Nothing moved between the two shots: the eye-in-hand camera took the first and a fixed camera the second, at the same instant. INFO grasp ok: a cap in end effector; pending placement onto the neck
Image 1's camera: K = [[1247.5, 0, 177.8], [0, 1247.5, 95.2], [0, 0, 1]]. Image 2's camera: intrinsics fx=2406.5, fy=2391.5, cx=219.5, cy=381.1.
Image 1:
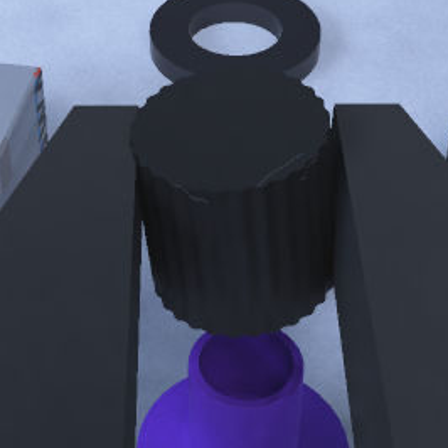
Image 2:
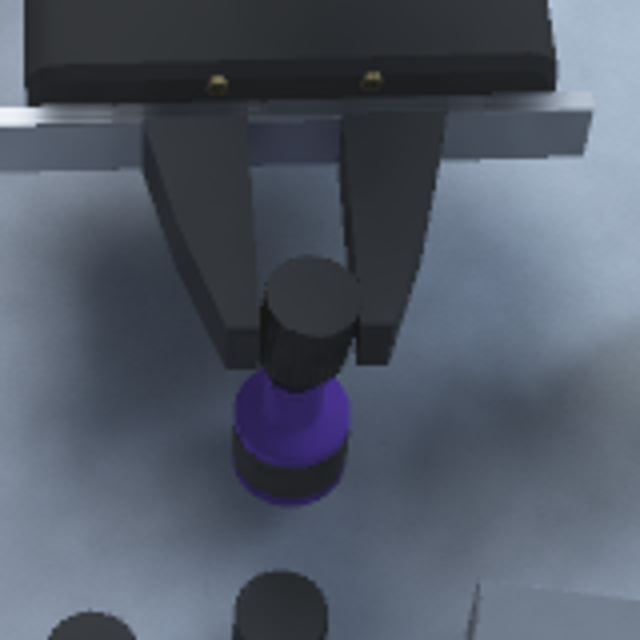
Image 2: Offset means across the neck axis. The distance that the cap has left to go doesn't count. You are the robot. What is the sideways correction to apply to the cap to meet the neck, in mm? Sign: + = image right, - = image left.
-0.7 mm
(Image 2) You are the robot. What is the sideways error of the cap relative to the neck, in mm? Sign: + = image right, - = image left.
+0.7 mm
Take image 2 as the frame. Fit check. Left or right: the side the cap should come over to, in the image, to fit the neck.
Left
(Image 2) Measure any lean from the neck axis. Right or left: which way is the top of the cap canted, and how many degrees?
Right, 5.7 degrees
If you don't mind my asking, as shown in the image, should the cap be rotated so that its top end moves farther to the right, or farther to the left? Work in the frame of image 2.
Its top end should move 5.7° farther to the left.
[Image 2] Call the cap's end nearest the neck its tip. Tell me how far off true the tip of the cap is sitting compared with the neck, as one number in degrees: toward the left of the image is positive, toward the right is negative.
5.7°
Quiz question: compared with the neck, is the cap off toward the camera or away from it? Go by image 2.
Toward it
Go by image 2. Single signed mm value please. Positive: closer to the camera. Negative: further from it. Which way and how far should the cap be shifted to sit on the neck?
-2.0
